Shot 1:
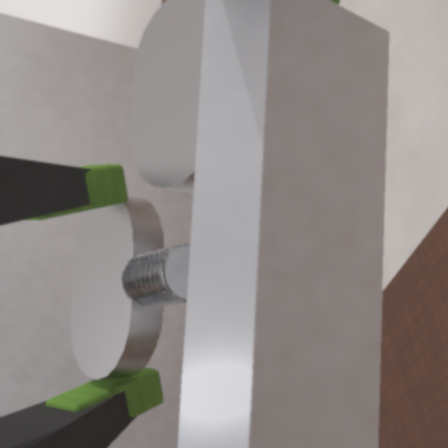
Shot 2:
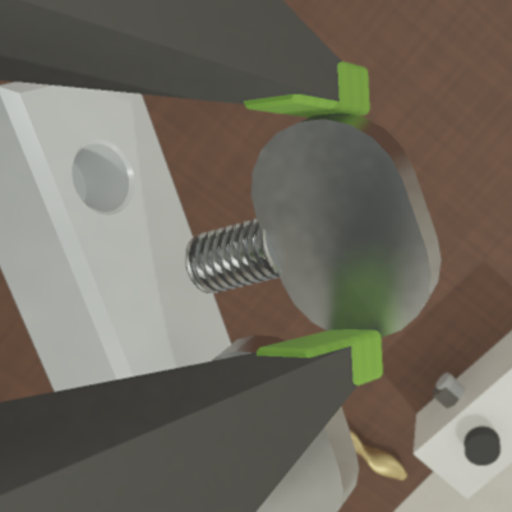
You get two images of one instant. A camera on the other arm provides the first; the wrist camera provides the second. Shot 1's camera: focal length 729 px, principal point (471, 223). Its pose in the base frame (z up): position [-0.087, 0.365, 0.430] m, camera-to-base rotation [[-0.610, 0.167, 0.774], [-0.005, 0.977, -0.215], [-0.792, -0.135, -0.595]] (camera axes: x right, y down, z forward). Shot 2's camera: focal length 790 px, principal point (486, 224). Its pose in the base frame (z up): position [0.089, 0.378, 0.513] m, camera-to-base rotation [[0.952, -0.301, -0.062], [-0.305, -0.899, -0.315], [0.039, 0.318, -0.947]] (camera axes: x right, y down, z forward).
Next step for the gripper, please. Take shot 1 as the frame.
Tilt the held object's rear end 4° up in the image and 7° towards the camera, pivoting on its tip. Shift the held object 16.7 mm down in the image. Then slide it straight in.
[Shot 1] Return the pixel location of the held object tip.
(190, 272)
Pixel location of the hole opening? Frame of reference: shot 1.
(234, 378)
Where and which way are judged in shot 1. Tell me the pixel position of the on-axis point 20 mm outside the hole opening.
(155, 372)
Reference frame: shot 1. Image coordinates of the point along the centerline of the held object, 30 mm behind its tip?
(106, 287)
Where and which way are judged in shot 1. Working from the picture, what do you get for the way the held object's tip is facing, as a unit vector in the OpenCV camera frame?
[0.77, -0.14, -0.62]
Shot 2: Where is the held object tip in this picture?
(203, 264)
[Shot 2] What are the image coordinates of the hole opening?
(104, 177)
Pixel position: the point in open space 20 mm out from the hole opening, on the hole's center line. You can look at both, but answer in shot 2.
(203, 157)
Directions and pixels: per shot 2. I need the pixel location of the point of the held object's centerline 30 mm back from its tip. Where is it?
(371, 221)
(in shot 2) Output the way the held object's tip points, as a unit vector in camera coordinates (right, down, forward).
[-0.93, 0.23, 0.28]
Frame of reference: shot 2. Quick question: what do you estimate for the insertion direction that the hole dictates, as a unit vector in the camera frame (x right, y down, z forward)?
[-0.92, 0.12, 0.37]
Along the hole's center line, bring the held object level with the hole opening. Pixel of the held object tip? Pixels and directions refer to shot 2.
(142, 272)
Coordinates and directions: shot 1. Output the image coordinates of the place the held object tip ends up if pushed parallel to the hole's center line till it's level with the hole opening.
(242, 270)
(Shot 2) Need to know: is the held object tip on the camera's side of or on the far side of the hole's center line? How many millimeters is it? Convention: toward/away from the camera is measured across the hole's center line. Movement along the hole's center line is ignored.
Far side, 4.0 mm
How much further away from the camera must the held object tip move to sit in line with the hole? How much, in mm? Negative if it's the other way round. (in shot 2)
-4.0
